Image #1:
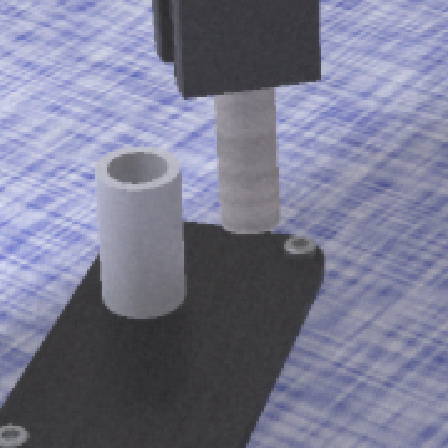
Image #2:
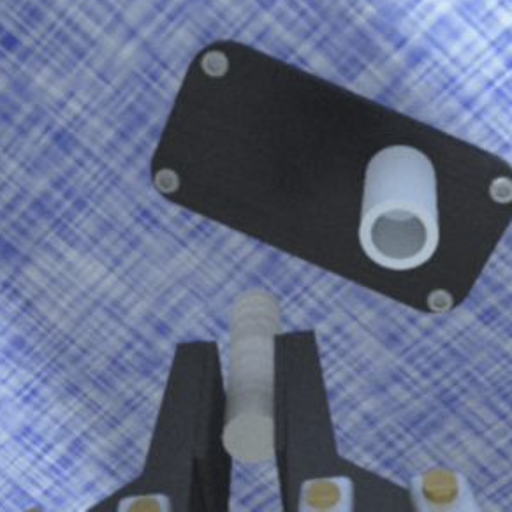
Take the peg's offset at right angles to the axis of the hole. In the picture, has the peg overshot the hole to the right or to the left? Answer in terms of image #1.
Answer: It has overshot to the right.
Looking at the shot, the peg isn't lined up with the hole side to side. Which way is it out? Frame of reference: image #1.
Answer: Right
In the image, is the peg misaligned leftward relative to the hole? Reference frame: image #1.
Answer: No
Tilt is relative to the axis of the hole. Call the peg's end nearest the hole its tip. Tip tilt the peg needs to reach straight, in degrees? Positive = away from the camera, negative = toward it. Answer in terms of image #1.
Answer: +8.0°
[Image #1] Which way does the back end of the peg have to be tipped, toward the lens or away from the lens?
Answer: Toward the lens
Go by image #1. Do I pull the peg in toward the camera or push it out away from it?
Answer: Push it out away from the camera, 27.0 mm.
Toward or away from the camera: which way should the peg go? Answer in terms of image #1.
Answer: Away from the camera
